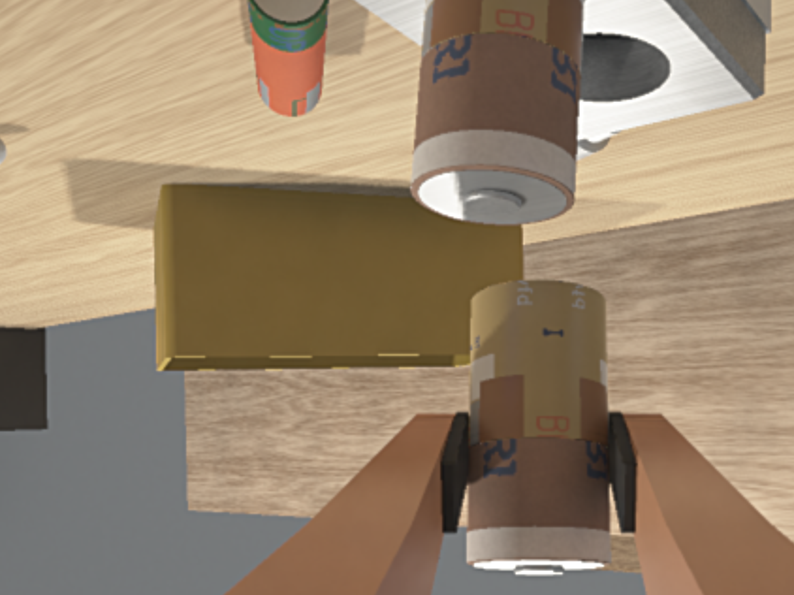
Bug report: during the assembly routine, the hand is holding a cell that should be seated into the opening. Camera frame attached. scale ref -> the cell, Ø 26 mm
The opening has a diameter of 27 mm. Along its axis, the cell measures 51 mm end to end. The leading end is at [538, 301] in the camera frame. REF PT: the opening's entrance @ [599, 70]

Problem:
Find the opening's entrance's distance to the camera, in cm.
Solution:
19.0 cm
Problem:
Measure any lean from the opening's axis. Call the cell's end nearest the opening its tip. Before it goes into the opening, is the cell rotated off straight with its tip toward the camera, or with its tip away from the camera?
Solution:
It's rotated with its tip away from the camera.
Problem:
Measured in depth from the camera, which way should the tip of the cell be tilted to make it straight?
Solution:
Toward the camera
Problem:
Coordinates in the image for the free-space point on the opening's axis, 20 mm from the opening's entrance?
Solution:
[595, 169]
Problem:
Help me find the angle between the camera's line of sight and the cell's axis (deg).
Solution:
71
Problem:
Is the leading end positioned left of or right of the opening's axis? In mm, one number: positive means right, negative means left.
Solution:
-9.5
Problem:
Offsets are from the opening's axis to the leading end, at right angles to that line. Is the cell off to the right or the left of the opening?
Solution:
It's off to the left.
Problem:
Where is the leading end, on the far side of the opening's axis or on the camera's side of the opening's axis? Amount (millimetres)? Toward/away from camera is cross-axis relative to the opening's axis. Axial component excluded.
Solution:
8.8 mm to the far side
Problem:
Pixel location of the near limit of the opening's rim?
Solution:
[603, 32]
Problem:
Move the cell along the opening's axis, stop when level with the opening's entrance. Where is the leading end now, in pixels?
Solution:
[550, 89]
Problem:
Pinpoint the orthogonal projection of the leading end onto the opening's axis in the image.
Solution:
[589, 292]
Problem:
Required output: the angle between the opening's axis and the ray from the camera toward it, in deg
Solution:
62
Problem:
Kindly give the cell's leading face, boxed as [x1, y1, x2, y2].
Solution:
[471, 278, 605, 322]
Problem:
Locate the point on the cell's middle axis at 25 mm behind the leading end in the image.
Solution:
[538, 429]
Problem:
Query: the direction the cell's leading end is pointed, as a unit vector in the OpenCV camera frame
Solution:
[0.00, -0.97, 0.24]
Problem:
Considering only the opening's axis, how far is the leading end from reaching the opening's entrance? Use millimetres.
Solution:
43.7 mm
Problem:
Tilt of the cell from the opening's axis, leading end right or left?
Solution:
left
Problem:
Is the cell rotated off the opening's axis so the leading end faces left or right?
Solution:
left
